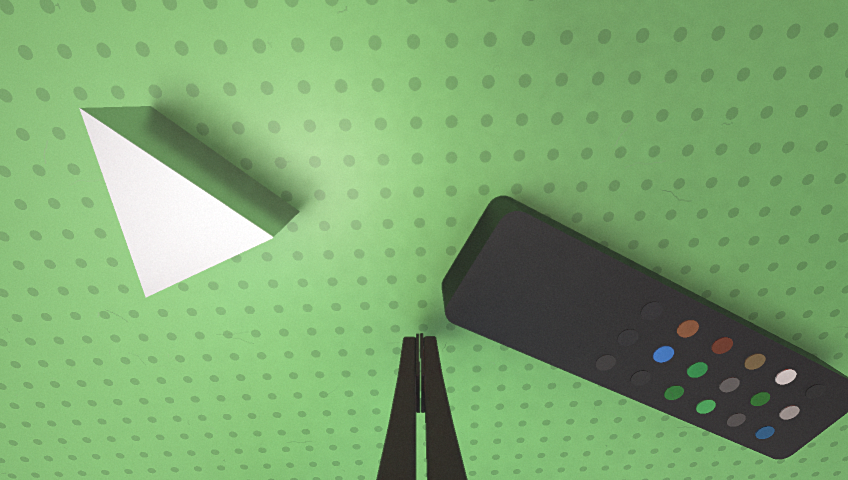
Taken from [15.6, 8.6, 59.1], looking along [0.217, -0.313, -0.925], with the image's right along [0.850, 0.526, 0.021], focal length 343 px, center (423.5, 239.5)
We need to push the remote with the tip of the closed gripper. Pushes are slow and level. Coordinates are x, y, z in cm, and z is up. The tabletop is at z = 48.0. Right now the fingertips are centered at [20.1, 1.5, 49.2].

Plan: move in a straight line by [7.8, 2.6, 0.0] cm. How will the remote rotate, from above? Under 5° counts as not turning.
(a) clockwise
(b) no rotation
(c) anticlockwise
b

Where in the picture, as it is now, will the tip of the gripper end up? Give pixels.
[627, 387]
